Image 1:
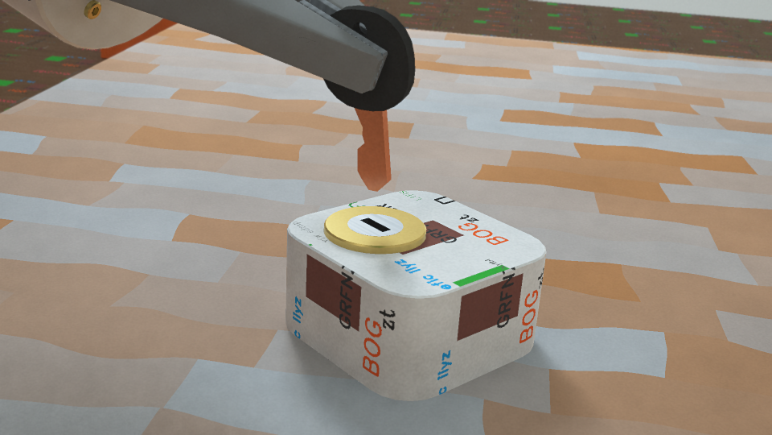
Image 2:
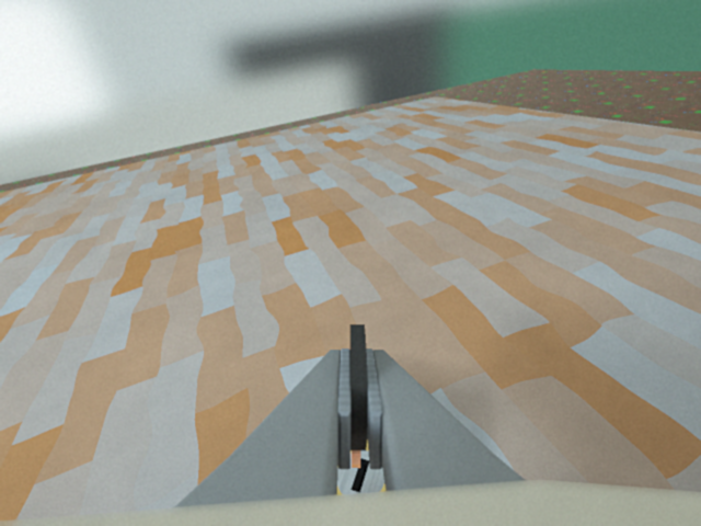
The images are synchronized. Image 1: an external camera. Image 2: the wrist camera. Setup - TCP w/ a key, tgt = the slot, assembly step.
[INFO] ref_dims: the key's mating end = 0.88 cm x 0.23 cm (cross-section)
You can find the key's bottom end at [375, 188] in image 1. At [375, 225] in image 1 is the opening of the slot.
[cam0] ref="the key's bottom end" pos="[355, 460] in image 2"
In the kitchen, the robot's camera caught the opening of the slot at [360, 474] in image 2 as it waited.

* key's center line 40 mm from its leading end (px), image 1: [364, 40]
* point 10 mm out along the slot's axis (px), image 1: [377, 189]
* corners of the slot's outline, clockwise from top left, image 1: [359, 220], [368, 217], [391, 229], [382, 232]
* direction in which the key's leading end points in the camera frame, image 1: [0.06, 0.88, 0.47]
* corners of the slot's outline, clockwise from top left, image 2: [361, 458], [370, 460], [360, 493], [350, 489]
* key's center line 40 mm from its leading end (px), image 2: [357, 371]
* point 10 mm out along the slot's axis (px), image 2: [356, 456]
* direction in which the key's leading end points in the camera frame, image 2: [0.00, 0.82, 0.57]
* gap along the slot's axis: 10 mm
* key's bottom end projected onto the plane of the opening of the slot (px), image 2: [359, 478]
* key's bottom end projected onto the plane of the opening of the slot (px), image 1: [373, 223]
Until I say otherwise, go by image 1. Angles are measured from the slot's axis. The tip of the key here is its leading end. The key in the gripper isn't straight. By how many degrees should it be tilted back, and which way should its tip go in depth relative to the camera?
6°, tip toward the camera
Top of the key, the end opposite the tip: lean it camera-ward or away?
Away
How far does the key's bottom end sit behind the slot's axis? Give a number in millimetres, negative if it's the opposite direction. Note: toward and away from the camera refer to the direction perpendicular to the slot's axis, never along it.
1
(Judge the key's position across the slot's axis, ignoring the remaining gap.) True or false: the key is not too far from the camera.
False
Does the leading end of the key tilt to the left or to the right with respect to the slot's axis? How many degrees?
right, 7°
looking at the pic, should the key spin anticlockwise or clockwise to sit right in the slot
clockwise
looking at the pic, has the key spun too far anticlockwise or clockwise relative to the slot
anticlockwise
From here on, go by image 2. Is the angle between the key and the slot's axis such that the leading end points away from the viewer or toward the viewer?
away
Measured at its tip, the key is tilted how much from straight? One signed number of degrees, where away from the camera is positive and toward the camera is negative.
+5°
